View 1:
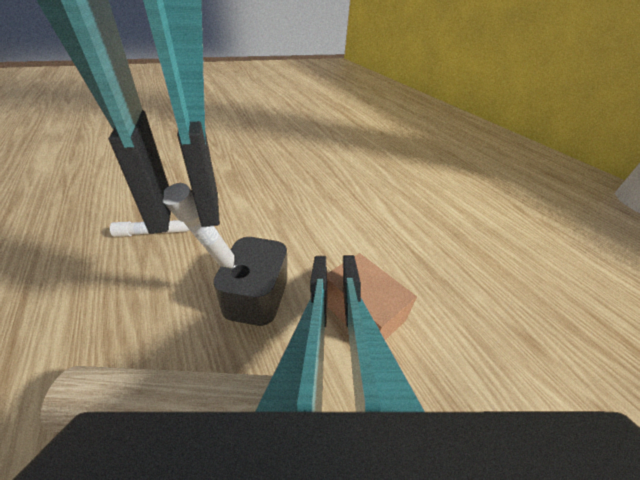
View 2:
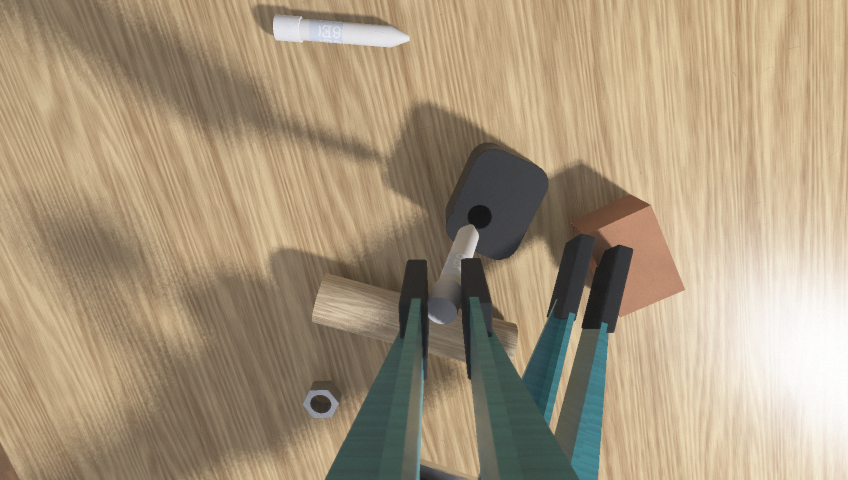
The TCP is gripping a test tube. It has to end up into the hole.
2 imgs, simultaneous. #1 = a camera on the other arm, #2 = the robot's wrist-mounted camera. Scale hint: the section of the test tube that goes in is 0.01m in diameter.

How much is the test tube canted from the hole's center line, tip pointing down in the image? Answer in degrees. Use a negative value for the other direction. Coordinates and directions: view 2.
-13

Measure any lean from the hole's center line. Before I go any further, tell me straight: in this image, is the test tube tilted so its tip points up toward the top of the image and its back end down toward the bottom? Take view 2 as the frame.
Yes

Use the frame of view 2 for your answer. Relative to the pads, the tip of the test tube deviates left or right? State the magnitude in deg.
right, 13°

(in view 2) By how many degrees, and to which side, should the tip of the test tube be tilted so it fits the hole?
13° to the left

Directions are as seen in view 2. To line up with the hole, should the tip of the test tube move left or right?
right

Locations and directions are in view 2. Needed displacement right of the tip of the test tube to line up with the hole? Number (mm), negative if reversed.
+4.4

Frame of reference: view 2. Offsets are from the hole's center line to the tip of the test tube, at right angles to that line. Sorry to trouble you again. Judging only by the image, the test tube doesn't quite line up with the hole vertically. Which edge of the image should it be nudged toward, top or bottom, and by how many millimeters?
Top, 2.7 mm

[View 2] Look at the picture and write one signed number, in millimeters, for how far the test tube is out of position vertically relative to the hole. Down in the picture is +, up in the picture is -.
+2.7 mm
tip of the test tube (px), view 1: (231, 266)
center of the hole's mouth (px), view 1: (240, 271)
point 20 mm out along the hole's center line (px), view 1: (236, 248)
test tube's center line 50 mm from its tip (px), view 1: (193, 216)
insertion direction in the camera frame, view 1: [-0.06, 0.75, 0.66]
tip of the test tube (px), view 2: (471, 226)
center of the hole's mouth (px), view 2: (479, 216)
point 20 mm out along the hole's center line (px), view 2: (482, 227)
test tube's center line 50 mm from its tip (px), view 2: (449, 286)
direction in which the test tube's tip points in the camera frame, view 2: [0.25, -0.47, 0.84]
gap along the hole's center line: 8.3 mm
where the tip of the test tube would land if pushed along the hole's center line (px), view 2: (470, 222)
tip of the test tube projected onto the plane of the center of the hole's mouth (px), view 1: (233, 275)

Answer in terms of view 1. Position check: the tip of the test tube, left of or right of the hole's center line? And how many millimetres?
left, 4.7 mm
